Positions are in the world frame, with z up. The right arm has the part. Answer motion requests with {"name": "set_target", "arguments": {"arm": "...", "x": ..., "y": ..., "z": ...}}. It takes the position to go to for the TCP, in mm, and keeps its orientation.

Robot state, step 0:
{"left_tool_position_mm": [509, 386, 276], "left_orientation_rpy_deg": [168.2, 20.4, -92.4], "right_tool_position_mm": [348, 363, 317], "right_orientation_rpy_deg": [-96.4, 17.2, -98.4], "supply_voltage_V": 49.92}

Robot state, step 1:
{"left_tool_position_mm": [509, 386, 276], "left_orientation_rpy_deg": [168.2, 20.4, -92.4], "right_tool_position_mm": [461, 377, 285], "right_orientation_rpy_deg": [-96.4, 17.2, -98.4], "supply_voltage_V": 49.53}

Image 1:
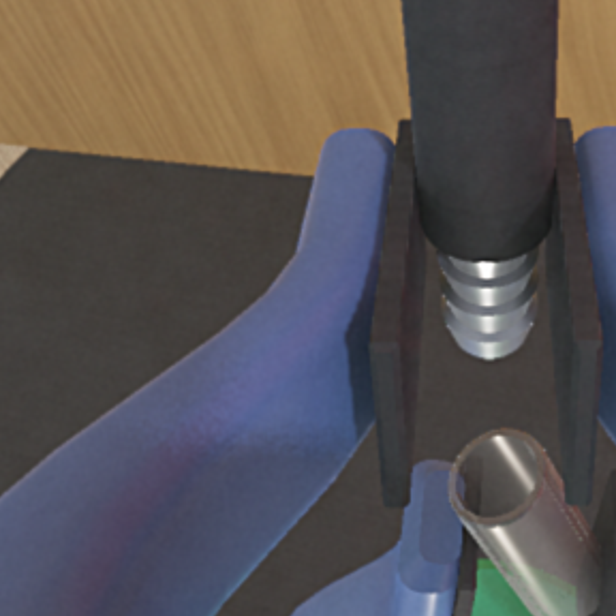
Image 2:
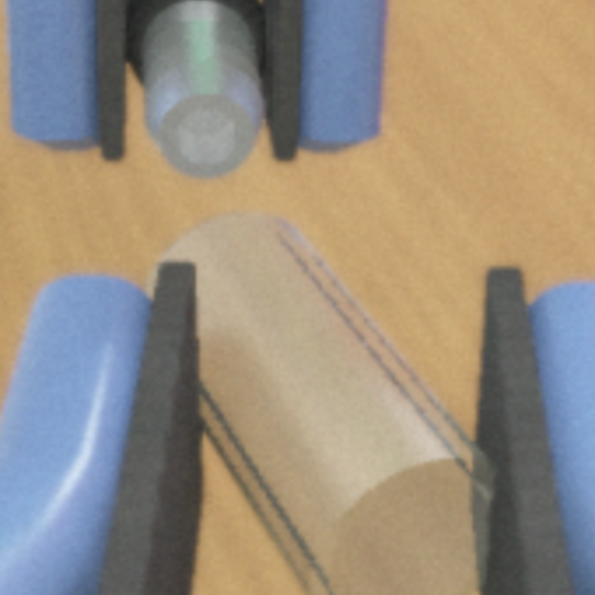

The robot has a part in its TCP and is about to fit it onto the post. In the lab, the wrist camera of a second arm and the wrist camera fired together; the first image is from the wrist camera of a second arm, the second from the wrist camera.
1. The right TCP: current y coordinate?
377 mm

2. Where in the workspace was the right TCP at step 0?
[348, 363, 317]
